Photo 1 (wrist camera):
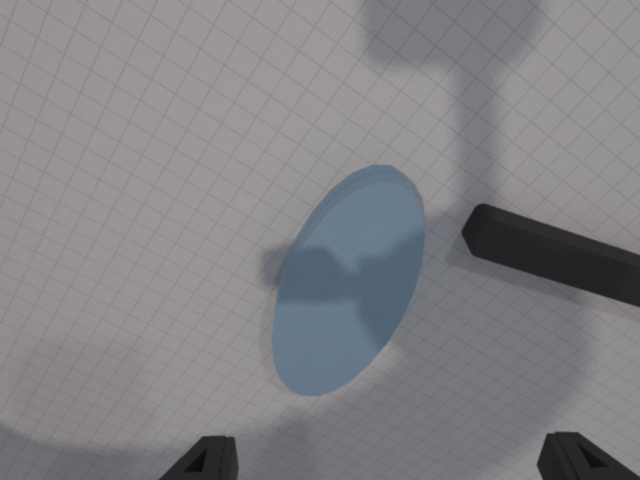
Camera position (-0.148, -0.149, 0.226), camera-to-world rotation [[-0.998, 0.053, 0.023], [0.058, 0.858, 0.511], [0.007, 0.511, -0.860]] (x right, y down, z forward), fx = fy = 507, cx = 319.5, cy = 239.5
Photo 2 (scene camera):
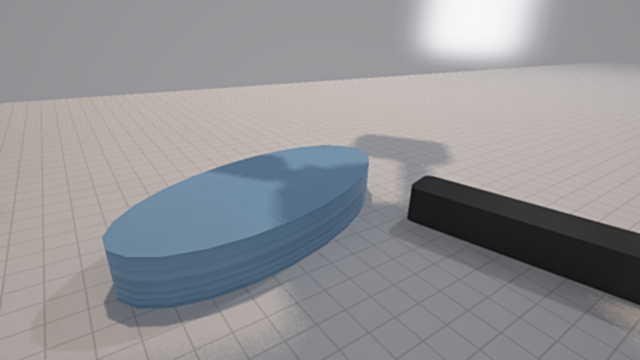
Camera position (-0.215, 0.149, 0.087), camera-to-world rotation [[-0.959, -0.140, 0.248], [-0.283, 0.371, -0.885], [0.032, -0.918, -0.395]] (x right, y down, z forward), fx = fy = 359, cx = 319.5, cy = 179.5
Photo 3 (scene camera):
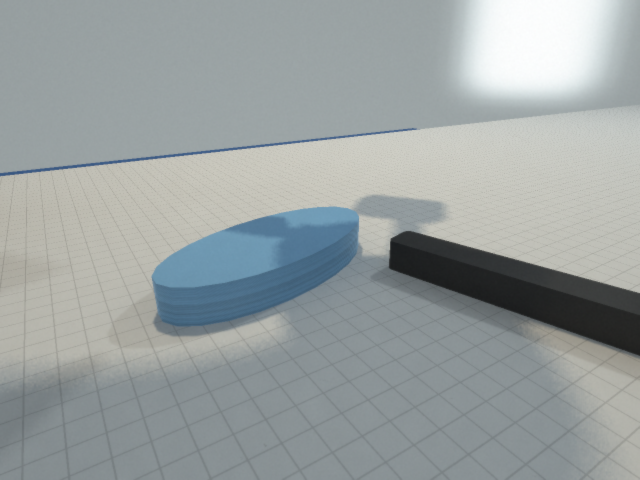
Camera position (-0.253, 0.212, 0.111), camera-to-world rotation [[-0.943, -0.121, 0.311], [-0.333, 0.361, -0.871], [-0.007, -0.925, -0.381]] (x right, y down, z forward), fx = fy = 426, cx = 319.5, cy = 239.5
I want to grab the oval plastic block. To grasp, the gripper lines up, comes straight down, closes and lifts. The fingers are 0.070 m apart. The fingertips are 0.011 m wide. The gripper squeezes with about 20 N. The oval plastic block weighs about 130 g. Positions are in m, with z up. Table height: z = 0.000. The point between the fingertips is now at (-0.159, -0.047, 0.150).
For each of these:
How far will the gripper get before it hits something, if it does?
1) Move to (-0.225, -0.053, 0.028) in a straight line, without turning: All the way
